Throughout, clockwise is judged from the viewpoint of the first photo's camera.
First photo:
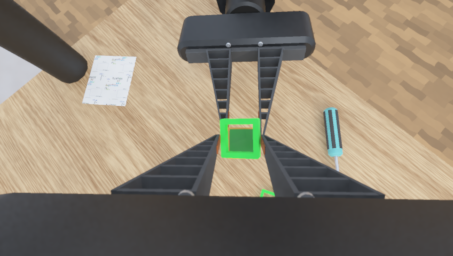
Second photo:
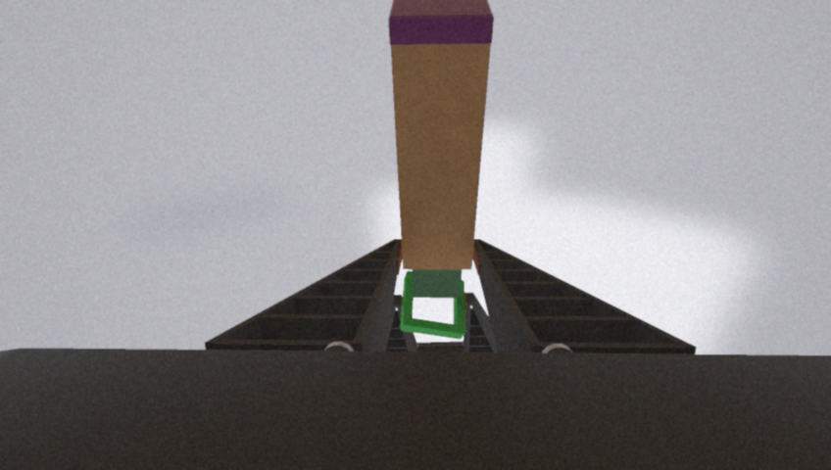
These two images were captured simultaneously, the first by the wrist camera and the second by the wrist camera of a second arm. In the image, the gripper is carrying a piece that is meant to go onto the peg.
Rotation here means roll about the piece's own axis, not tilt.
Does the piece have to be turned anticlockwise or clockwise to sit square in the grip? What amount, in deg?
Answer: Clockwise, 2 degrees
